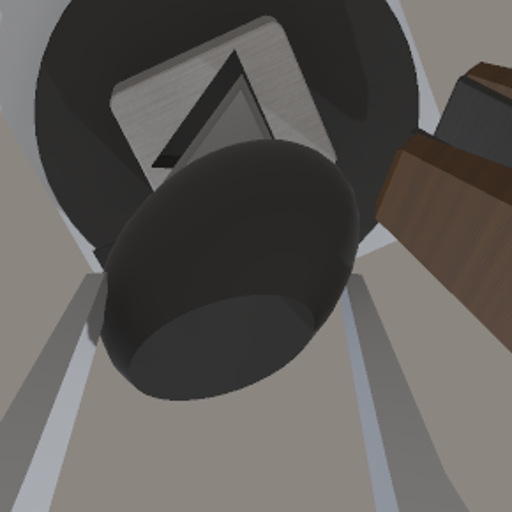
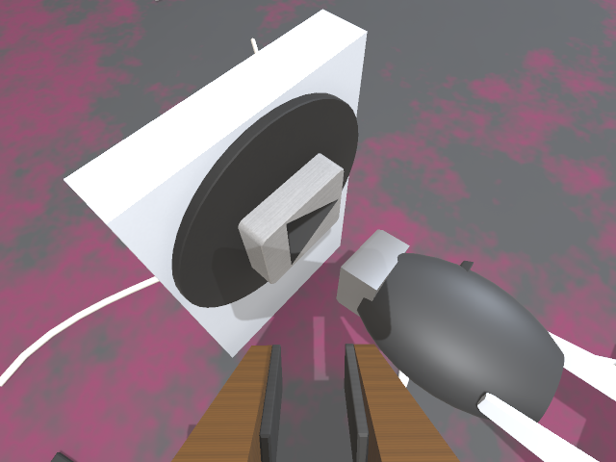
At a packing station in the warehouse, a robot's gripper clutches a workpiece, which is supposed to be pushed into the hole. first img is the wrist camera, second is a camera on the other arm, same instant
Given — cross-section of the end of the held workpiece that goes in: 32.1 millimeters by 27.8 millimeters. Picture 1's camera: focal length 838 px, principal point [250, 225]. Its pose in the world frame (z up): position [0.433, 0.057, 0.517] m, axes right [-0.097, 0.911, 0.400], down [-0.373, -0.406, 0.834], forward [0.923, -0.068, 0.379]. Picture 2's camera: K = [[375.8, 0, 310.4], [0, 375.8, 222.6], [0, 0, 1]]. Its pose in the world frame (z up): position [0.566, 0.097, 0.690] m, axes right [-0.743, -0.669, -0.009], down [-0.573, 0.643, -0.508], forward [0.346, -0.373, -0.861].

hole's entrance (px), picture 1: [226, 132]
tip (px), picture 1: [233, 162]
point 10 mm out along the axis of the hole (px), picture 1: [229, 145]
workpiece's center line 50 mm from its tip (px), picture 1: [225, 279]
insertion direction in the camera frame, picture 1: [-0.10, -0.37, 0.92]
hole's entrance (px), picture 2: [306, 229]
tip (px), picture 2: [352, 265]
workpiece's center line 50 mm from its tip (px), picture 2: [486, 350]
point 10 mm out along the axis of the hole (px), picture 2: [326, 245]
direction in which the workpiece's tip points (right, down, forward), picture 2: [-0.81, -0.50, 0.30]
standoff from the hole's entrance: 22 mm
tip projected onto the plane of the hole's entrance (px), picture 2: [306, 229]
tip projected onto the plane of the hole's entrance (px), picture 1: [225, 132]

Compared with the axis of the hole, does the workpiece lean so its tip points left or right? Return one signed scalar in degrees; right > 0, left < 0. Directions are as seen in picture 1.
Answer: 6

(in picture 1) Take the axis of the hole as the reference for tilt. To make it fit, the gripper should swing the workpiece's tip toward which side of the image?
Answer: Left

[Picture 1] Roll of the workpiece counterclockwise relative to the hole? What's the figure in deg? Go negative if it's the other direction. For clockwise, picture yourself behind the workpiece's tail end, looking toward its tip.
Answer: 1

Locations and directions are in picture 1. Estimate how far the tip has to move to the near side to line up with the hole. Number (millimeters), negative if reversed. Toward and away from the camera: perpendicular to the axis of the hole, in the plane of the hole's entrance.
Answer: 0

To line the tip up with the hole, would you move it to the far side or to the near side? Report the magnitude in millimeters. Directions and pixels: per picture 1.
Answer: 0 mm

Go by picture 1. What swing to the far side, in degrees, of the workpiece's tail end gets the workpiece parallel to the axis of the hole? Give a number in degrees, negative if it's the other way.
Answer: -1

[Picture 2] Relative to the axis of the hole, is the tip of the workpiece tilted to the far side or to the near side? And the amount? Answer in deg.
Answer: near side, 3°

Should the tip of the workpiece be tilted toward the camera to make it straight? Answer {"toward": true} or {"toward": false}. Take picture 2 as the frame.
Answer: {"toward": false}
